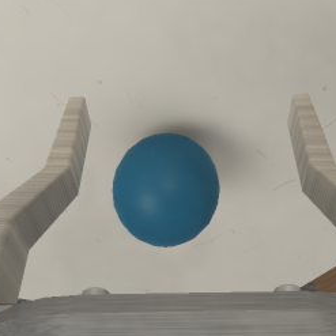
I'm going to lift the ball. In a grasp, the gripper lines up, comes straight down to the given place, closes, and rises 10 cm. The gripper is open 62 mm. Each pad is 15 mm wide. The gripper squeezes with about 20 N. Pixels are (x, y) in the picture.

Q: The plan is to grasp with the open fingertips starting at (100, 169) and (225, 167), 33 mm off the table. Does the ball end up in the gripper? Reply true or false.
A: false
